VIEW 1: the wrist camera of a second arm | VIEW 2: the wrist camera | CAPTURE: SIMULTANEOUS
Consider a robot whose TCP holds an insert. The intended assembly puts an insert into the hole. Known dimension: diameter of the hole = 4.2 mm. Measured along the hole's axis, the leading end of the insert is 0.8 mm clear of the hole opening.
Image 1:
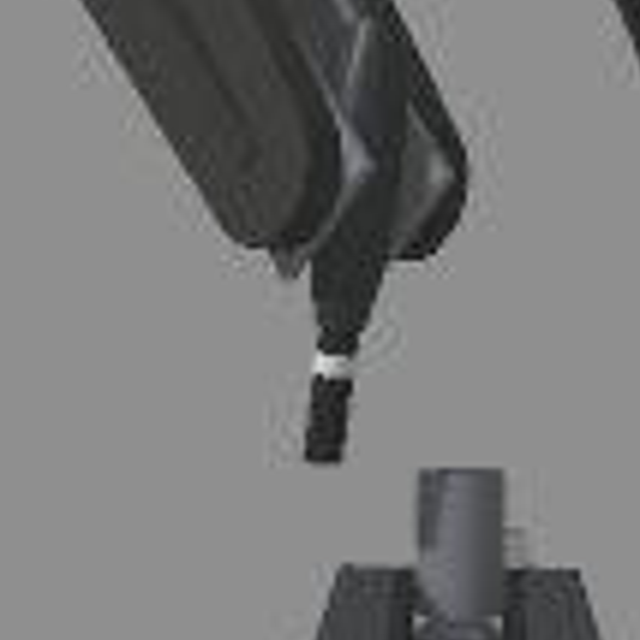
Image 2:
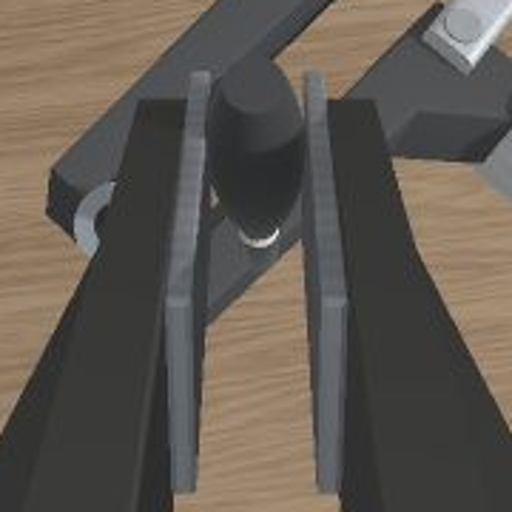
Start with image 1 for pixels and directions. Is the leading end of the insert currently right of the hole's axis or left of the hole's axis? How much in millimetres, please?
Left, 13 mm

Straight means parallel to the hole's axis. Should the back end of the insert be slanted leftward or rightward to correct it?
It should be slanted leftward.

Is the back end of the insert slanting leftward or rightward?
It slants rightward.

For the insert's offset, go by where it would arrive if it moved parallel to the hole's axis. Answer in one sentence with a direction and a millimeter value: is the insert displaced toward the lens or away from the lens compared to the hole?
It is displaced 7 mm toward the lens.

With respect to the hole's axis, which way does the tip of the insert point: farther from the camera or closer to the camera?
Farther

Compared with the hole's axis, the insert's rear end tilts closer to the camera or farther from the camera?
Closer
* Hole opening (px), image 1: [461, 469]
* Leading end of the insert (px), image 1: [322, 462]
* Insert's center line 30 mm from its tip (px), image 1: [364, 134]
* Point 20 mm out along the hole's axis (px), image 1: [465, 259]
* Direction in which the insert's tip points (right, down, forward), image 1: [-0.13, 0.99, 0.05]
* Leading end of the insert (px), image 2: [259, 254]
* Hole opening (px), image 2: [116, 224]
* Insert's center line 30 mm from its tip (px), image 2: [255, 138]
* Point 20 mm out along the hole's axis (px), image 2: [91, 184]
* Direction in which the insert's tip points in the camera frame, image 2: [0.01, 0.43, 0.90]
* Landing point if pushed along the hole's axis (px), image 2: [259, 255]
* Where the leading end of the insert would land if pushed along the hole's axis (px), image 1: [322, 471]
